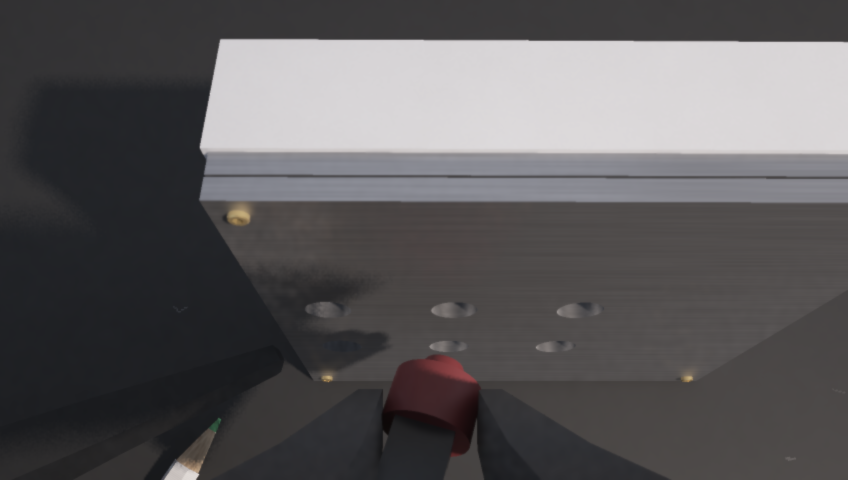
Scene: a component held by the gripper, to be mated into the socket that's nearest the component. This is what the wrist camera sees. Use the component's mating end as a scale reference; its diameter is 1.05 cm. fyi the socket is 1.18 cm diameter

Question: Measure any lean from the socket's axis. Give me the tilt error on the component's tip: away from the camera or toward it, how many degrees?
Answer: Away from the camera, 15.9°
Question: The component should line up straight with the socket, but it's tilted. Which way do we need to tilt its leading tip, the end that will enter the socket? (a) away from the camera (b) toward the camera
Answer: b
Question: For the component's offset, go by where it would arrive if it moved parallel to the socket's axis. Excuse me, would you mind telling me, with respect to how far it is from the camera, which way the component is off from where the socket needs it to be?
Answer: Too far from the camera
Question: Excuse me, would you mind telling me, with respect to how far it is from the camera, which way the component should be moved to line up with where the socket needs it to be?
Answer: Nearer the camera
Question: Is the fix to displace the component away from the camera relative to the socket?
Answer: No
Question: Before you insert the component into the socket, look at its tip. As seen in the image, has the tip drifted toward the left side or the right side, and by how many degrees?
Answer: The right side, 14.9 degrees
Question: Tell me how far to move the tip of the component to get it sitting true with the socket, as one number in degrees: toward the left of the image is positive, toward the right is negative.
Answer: 14.9°
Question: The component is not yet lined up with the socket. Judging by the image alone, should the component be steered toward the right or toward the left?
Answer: Toward the right
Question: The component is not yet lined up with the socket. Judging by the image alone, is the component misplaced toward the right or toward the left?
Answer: Toward the left
